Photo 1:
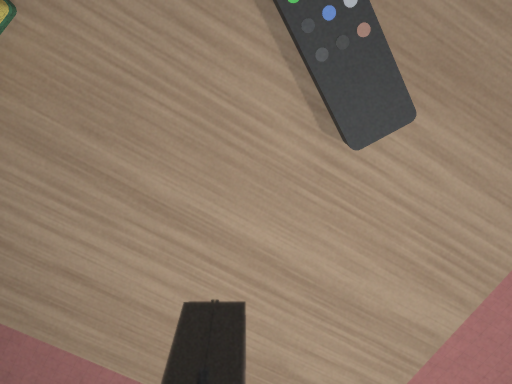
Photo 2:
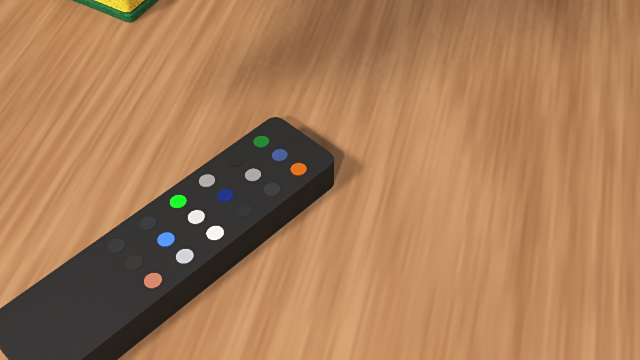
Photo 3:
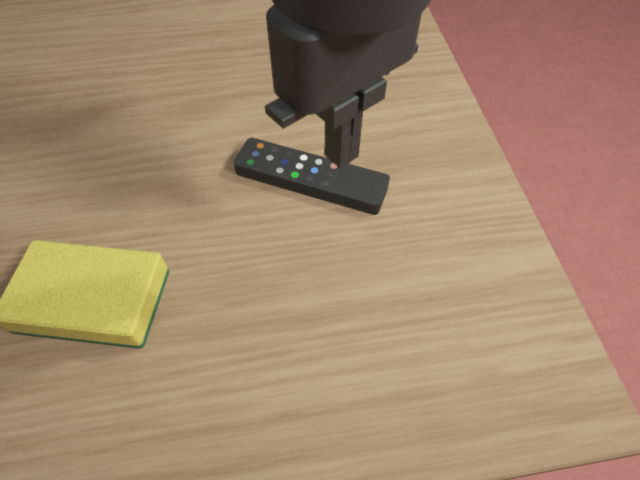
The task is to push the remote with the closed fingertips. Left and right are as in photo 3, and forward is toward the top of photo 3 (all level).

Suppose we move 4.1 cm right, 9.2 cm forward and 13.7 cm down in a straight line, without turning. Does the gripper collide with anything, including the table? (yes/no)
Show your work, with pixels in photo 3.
Path of the gripper's tip: (341, 156) to (375, 184)
Height above the table: 14.2 cm to 0.5 cm
After 15.7 cm, a finger hits the remote at (368, 179).
Answer: yes
